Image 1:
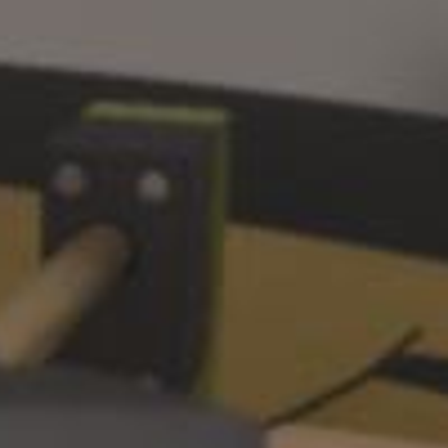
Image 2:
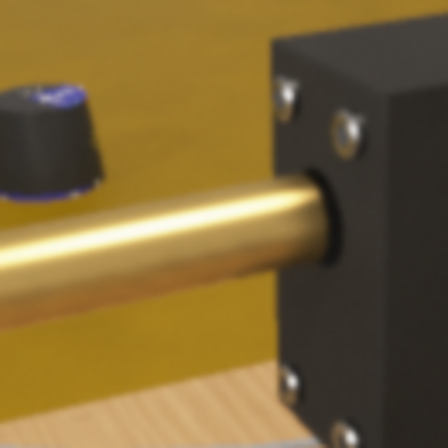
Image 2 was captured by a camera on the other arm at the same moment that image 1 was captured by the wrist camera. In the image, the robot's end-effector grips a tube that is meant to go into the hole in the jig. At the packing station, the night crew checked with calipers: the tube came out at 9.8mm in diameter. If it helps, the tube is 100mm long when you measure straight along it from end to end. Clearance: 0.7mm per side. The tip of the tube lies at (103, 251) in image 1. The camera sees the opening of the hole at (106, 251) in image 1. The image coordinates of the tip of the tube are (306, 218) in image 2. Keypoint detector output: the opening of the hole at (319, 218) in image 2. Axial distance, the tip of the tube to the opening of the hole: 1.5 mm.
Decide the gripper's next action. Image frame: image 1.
It's lined up and straight, so guide it straight in.
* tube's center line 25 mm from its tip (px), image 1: (63, 291)
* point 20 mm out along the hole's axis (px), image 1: (77, 281)
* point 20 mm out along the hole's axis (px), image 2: (150, 253)
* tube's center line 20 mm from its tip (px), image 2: (135, 253)
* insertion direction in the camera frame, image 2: [0.91, -0.18, 0.38]
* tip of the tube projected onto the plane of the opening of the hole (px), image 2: (318, 215)
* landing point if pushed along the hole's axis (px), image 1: (105, 249)
